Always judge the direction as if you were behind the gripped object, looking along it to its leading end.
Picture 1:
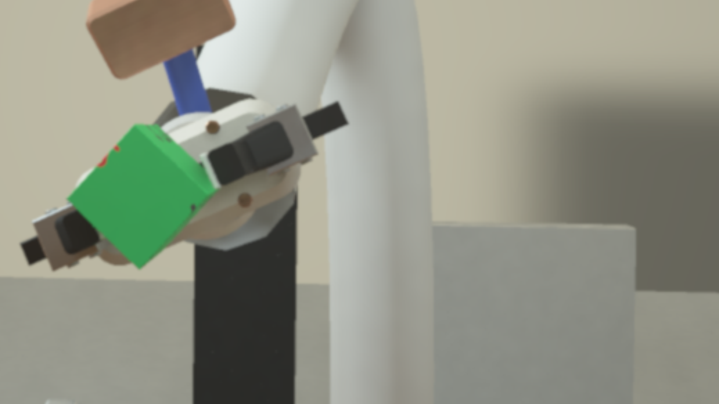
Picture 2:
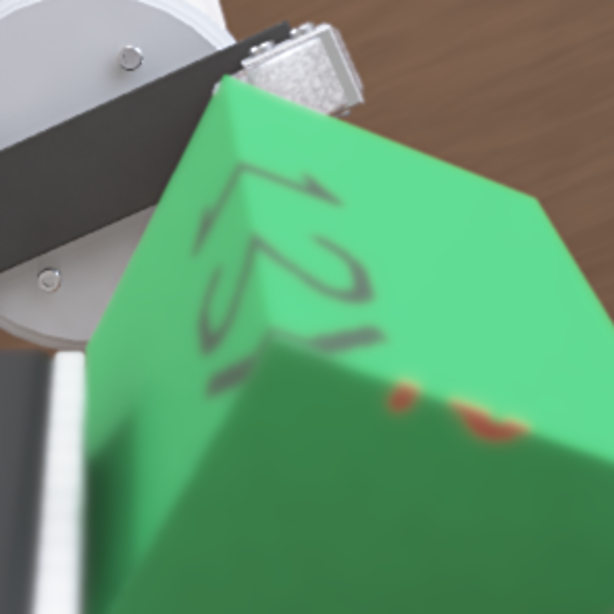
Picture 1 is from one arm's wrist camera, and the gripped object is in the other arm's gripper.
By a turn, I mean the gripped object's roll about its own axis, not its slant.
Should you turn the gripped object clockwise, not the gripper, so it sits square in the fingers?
no

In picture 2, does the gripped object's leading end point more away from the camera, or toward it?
away

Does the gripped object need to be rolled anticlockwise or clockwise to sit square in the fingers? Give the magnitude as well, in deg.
anticlockwise, 23°

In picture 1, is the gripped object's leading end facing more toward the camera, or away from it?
toward
